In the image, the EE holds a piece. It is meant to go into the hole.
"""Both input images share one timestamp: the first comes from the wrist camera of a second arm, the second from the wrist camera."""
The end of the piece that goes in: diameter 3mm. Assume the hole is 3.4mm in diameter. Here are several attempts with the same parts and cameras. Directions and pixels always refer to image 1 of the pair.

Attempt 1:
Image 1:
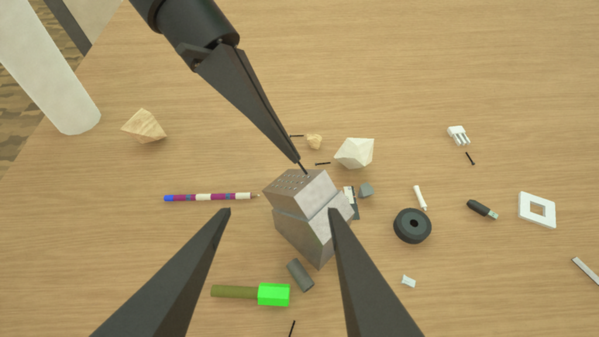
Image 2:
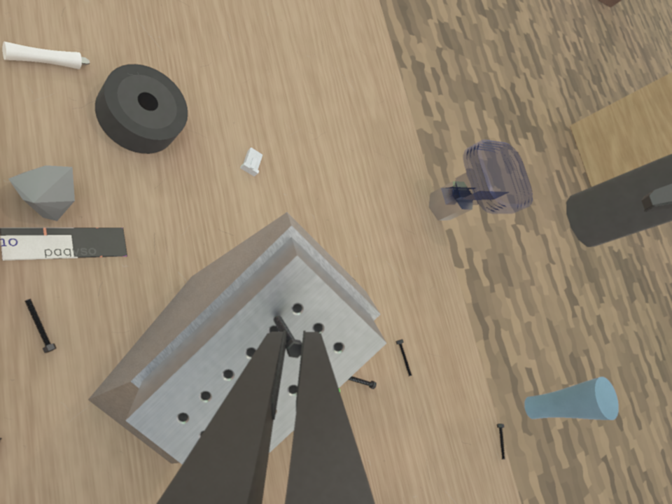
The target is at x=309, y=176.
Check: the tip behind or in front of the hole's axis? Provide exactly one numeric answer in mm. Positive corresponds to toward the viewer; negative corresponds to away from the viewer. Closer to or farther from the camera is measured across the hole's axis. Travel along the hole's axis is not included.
-7.1

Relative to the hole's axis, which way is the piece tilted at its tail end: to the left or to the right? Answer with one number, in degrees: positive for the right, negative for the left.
-3.6

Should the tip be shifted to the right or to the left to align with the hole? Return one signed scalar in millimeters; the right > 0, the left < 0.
0.6

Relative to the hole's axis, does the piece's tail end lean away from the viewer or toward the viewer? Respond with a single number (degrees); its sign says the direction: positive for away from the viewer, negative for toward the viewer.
-8.8

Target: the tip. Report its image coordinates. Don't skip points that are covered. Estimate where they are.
x=306, y=174

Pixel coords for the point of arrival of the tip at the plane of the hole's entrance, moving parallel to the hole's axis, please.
x=307, y=175

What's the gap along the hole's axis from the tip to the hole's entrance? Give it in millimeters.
1.4 mm

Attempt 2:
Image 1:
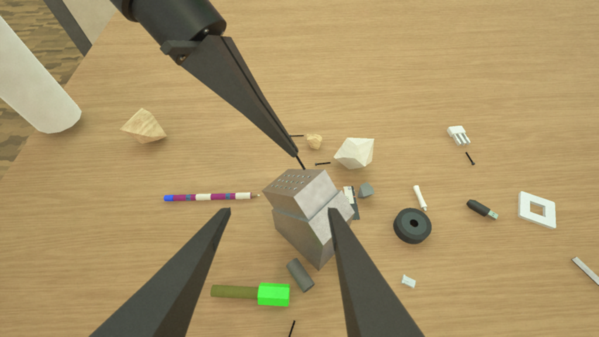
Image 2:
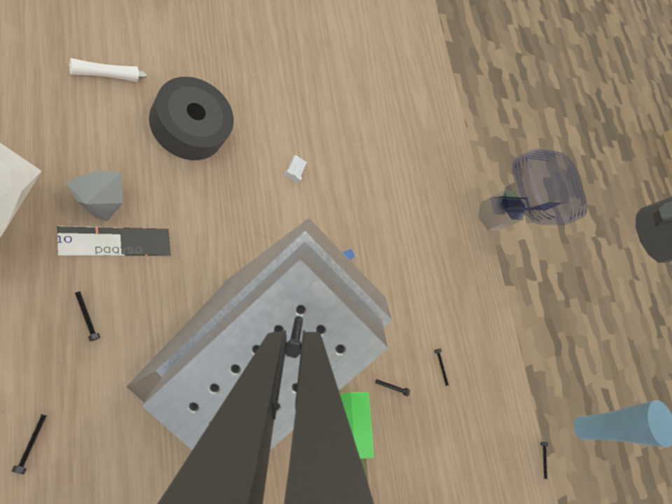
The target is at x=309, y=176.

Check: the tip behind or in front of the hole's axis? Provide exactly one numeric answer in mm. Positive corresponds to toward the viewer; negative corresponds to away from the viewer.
0.0

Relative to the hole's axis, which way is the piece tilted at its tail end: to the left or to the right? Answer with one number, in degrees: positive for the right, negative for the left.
0.0

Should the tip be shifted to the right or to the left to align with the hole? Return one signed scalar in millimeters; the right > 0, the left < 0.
0.0

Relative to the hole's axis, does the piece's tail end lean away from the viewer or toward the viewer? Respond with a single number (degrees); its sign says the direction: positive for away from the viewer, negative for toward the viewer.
0.0

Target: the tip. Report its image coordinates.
x=304, y=169

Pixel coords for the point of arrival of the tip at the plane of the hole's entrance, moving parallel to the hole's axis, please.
x=309, y=176

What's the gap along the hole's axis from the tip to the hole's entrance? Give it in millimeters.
9.3 mm

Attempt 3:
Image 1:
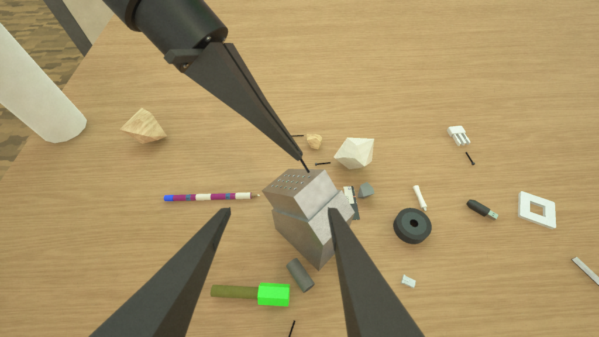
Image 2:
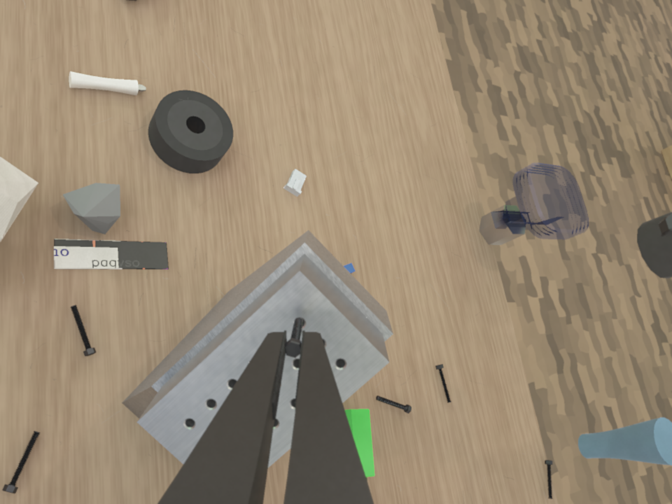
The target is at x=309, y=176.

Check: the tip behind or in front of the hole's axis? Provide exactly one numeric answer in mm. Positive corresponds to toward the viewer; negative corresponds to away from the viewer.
0.6

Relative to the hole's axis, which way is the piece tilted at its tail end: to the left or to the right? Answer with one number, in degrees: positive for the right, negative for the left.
0.0

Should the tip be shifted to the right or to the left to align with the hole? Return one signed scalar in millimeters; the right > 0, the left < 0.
-2.1

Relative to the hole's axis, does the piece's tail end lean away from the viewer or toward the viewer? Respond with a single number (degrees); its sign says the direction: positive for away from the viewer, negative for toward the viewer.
0.0

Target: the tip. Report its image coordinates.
x=308, y=172

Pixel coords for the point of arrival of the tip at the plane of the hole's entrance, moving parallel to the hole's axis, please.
x=311, y=175

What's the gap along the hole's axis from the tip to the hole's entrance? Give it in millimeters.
4.3 mm

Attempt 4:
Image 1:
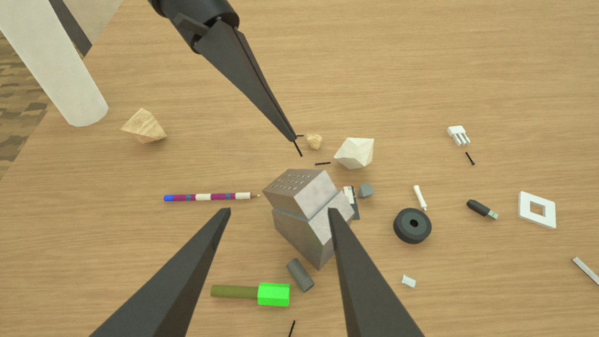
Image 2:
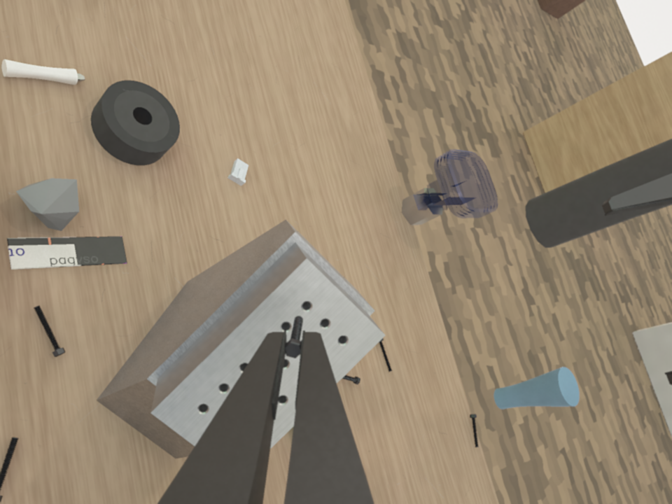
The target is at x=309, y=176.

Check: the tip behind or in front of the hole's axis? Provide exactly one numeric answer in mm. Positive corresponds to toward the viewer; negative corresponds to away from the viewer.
-5.0

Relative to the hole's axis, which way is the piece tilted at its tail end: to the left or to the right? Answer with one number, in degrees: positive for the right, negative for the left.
3.7

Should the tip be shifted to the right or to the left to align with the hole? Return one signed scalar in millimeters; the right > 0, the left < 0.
-4.5

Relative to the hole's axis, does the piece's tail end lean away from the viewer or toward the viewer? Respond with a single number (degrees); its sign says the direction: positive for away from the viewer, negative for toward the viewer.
11.9

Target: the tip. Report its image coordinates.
x=301, y=156

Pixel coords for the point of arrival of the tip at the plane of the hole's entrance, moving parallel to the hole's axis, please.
x=312, y=173

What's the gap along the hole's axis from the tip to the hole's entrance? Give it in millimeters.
20.9 mm

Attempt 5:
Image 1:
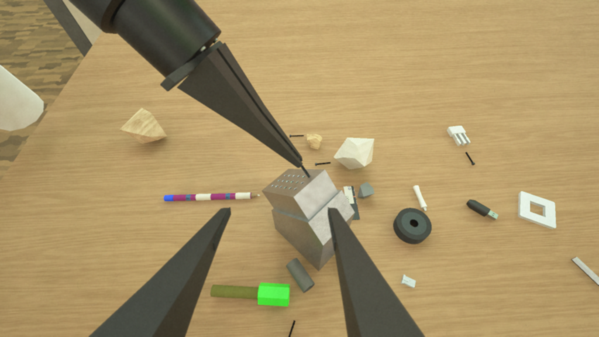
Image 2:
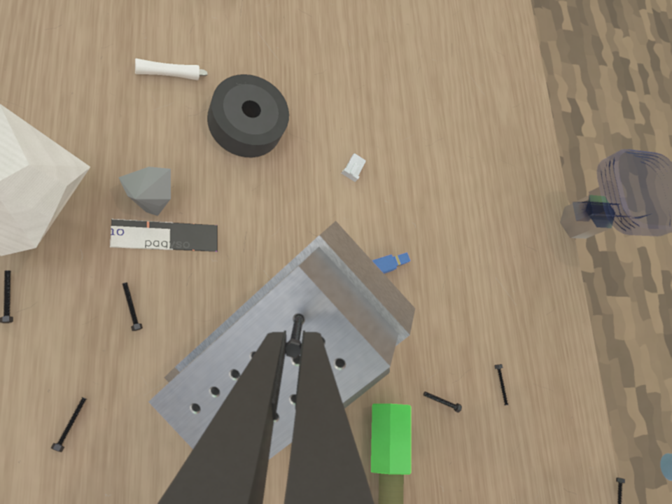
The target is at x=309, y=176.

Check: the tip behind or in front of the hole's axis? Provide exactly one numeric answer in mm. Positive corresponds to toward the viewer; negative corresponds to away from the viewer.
0.1

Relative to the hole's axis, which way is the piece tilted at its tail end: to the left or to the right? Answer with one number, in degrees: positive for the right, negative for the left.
-3.0

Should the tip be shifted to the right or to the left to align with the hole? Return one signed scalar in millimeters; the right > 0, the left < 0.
0.0

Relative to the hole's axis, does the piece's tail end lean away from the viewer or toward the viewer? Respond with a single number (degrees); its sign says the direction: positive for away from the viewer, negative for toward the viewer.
-11.3

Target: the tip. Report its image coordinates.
x=309, y=176

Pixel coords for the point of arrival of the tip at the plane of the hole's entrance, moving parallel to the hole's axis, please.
x=309, y=176

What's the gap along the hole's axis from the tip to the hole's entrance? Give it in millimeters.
0.4 mm
